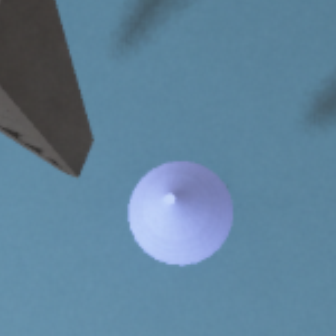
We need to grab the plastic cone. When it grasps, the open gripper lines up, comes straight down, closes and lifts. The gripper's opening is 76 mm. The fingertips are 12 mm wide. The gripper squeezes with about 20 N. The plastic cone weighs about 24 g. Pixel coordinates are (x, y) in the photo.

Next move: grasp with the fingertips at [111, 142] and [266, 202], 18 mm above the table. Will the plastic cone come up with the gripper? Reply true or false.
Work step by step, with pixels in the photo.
Way in: clear.
The fingers overlap it by 5 mm from their tips.
They meet a corner or a slope.
That's too steep for friction to hold.
Answer: false
